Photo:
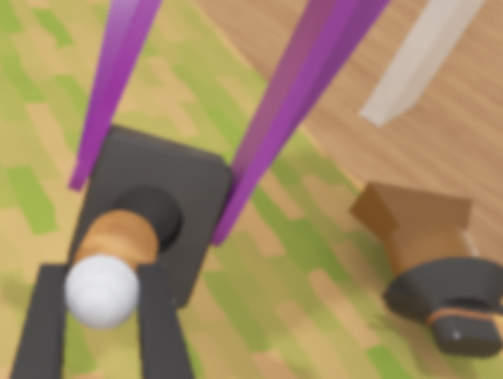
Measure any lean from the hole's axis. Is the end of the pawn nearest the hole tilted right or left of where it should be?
right

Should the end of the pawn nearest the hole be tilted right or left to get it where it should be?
left

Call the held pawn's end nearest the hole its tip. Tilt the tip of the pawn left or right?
Left

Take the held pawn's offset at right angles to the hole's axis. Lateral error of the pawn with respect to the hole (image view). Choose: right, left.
Left

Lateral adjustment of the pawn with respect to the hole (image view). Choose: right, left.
Right

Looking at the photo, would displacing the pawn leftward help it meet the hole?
No

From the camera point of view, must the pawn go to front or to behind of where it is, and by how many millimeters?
To front, 2 mm

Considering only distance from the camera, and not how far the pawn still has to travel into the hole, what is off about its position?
It is too far from the camera
